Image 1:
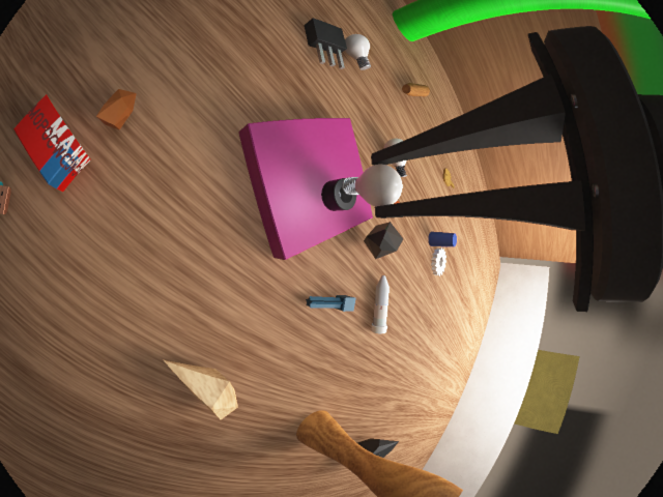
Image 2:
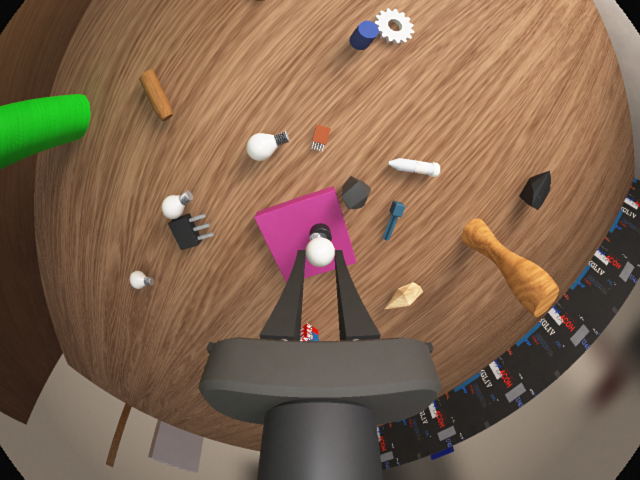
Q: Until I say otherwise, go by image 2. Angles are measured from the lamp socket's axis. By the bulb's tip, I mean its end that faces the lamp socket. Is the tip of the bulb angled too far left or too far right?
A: Too far left

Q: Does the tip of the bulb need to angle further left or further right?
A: Further right

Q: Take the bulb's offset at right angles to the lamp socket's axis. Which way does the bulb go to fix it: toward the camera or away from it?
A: Away from the camera, 1.8 mm.

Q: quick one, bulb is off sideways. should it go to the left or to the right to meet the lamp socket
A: to the right
